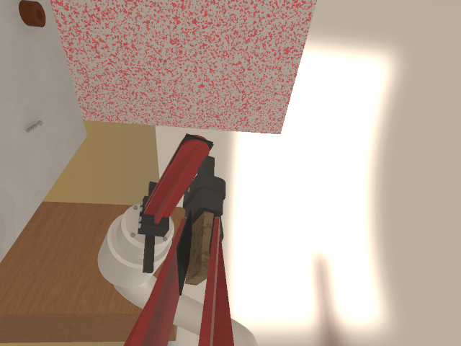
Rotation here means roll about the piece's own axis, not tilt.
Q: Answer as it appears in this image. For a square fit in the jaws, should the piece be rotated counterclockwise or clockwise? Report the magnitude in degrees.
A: counterclockwise, 29°
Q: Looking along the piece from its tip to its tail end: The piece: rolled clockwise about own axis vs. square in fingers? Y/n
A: no
